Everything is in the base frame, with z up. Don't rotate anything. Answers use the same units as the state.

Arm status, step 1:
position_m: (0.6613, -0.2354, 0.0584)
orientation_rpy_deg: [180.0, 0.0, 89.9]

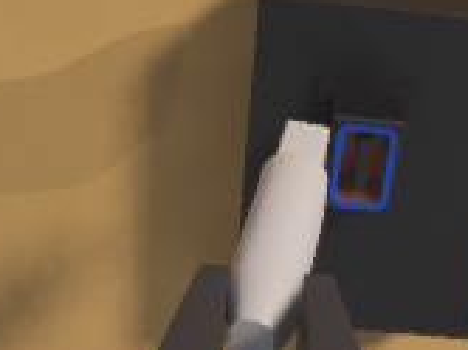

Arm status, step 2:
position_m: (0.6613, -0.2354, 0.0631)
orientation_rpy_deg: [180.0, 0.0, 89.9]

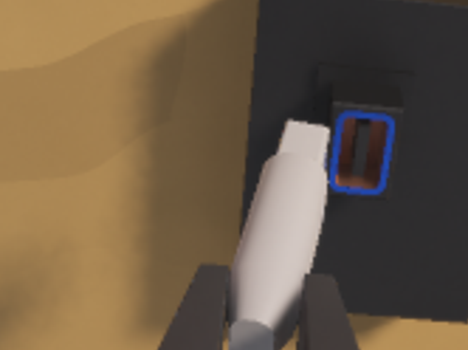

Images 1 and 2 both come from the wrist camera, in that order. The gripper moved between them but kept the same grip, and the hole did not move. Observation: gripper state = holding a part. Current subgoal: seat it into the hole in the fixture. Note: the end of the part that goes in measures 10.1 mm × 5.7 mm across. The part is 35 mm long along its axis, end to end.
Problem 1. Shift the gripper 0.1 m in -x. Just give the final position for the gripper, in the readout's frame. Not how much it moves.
(0.5613, -0.2354, 0.0631)

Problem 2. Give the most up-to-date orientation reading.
[180.0, 0.0, 89.9]
